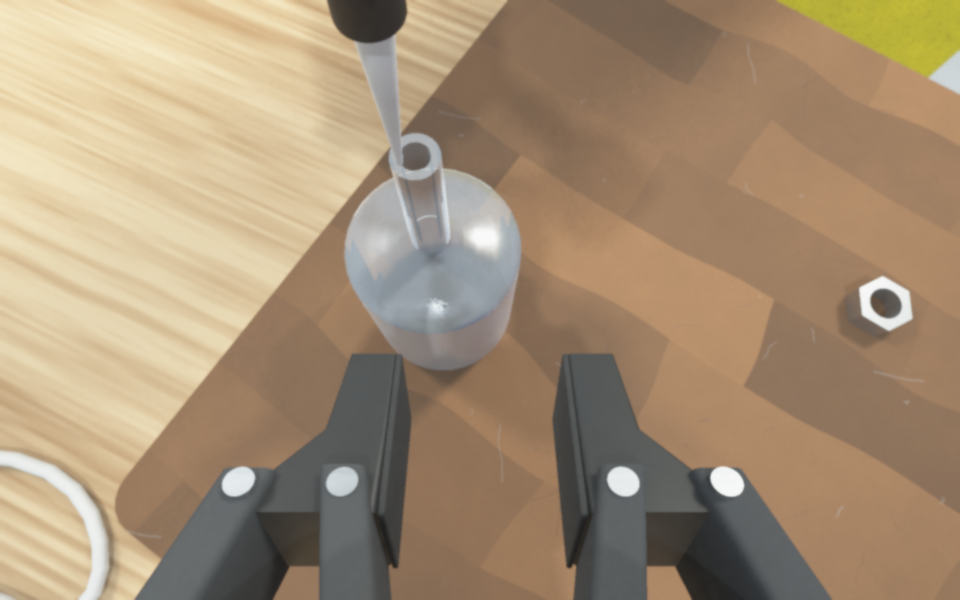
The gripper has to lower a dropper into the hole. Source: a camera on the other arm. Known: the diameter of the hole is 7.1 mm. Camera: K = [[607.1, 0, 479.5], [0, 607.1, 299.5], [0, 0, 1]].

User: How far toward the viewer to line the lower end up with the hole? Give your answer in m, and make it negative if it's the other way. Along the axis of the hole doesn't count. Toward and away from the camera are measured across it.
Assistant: -0.0031
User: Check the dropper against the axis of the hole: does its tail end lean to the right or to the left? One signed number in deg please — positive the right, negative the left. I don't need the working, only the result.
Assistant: 1
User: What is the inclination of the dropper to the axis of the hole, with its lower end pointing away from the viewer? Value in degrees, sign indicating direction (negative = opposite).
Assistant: 2
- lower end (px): [399, 162]
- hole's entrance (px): [414, 156]
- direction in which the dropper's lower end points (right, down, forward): [-0.03, 0.25, 0.97]
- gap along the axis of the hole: 0.0043 m
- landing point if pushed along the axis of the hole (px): [401, 172]
